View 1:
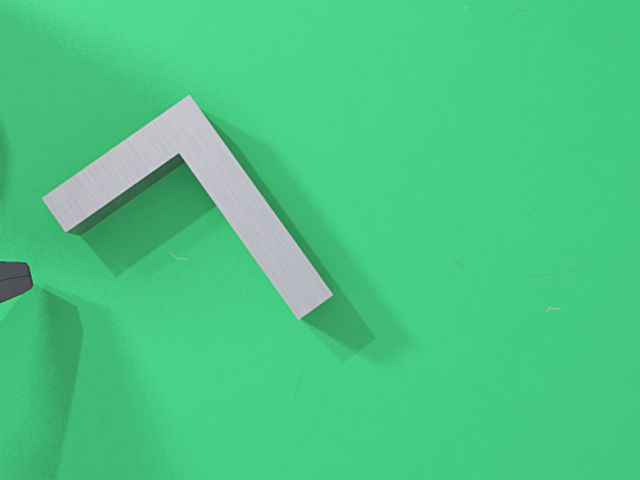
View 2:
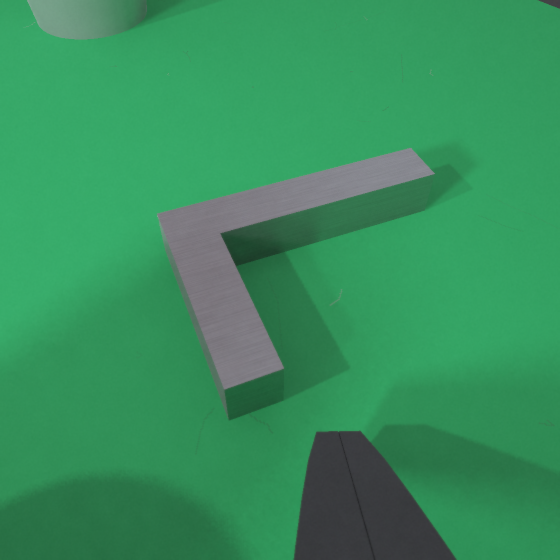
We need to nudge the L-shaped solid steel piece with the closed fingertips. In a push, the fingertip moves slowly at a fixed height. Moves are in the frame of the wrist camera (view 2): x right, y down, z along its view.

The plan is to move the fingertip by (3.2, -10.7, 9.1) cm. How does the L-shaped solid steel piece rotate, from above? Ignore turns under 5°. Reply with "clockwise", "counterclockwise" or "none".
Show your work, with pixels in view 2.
The push goes from (337, 455) to (390, 128).
In view 2, it goes mostly up.
The center of mass is at (276, 246).
The push's line passes right of the center of mass.
Pushing up, right of the center of mass, turns it counterclockwise.
Answer: counterclockwise

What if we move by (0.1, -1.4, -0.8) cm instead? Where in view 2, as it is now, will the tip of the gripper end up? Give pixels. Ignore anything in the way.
(344, 407)

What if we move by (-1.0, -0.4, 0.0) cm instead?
(295, 438)
